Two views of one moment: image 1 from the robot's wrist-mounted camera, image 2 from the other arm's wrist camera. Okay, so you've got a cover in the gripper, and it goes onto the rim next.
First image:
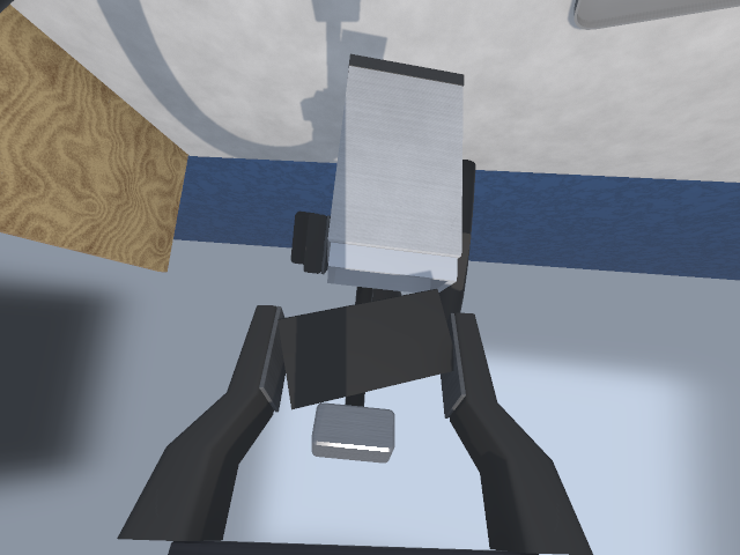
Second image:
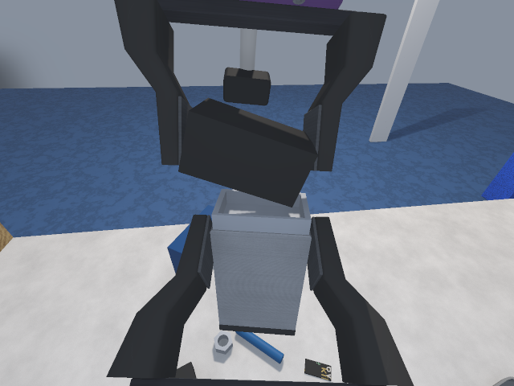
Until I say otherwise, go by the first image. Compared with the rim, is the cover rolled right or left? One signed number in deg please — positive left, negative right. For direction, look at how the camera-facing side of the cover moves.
0
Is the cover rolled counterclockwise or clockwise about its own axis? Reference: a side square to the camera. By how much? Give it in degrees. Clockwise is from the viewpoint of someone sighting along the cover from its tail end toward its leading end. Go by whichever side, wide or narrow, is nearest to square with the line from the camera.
clockwise, 7 degrees
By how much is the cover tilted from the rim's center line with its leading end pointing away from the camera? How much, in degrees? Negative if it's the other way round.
-2
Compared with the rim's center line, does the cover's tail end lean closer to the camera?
no
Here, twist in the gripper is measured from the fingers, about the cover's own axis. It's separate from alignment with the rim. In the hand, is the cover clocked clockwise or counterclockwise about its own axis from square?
clockwise
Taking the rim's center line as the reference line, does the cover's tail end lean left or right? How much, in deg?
right, 17 degrees
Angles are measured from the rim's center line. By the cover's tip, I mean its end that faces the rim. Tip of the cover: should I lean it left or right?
Right.
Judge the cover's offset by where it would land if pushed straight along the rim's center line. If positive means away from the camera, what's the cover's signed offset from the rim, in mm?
-5.1 mm
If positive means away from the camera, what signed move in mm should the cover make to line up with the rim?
+5.1 mm
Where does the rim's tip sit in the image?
(387, 282)
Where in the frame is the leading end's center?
(356, 310)
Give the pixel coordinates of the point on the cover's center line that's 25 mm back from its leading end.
(371, 383)
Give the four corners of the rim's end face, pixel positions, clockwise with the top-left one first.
(328, 265), (456, 280), (435, 295), (327, 283)
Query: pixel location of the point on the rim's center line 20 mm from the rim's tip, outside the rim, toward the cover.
(383, 335)
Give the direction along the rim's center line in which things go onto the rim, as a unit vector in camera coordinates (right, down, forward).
[0.08, -0.96, 0.27]
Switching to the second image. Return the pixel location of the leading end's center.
(240, 175)
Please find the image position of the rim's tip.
(262, 202)
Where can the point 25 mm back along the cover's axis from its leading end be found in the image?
(256, 126)
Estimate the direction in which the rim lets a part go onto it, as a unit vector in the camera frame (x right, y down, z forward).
[-0.02, 0.86, 0.50]
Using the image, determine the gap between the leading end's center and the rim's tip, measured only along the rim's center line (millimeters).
12.8 mm
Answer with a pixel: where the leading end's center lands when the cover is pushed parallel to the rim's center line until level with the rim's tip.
(241, 197)
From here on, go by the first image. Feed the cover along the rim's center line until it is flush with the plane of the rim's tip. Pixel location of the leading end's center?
(359, 276)
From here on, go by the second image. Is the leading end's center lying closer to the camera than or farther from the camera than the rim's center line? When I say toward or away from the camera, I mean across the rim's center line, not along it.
farther
